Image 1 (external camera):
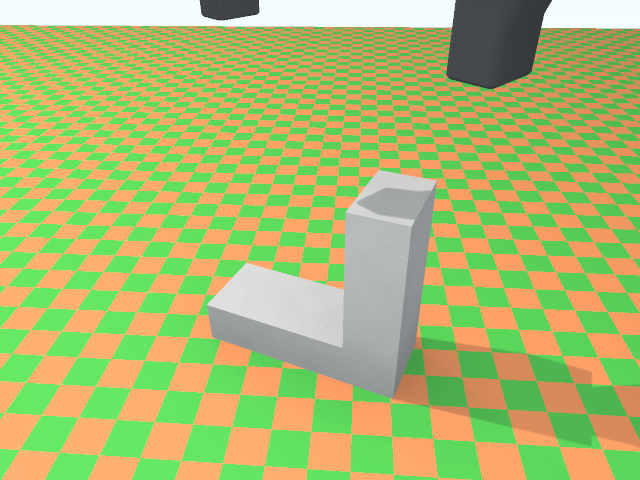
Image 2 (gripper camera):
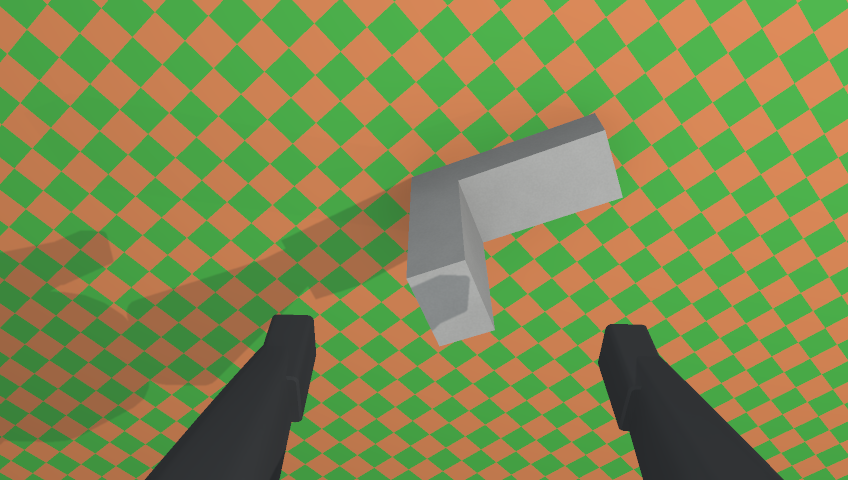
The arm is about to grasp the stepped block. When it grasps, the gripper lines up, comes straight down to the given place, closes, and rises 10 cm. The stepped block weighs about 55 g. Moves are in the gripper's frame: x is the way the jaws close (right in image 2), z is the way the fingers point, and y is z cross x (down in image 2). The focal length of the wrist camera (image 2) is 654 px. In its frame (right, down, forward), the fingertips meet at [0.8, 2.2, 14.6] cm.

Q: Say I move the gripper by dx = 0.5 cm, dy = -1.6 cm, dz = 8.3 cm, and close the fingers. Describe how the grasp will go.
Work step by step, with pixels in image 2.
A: Open fingertips: [366, 130] and [566, 136]
Their height above the table: 3.3 cm
Way in: clear.
Between the pads: nothing. They close 2.0 cm to the side of it.
Answer: The fingers miss it, and close on air.

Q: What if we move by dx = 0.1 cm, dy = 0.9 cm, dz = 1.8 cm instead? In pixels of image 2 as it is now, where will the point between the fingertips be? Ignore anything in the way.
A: [458, 321]

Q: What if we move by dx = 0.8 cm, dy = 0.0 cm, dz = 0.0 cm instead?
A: [493, 341]
